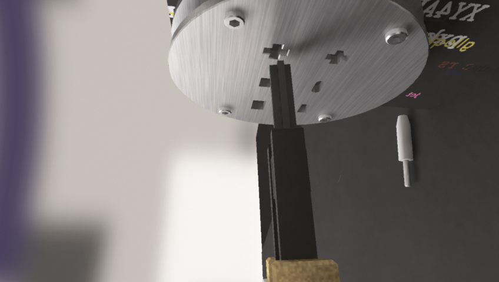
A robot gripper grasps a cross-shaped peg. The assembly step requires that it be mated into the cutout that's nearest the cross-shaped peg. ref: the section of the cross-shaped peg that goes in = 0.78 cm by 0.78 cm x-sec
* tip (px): (279, 66)
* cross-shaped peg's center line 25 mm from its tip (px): (285, 127)
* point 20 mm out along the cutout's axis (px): (275, 100)
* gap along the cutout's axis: 3.7 mm
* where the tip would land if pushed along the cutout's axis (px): (279, 57)
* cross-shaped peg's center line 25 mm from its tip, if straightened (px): (279, 127)
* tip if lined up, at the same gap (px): (275, 60)
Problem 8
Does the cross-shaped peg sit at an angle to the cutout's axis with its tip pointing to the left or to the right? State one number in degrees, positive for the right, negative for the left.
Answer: -4
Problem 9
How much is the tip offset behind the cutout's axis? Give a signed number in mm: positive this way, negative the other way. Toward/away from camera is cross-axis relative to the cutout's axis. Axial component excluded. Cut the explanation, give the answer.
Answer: 3.9
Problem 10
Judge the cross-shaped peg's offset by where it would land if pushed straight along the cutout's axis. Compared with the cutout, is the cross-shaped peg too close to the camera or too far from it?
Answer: Too far
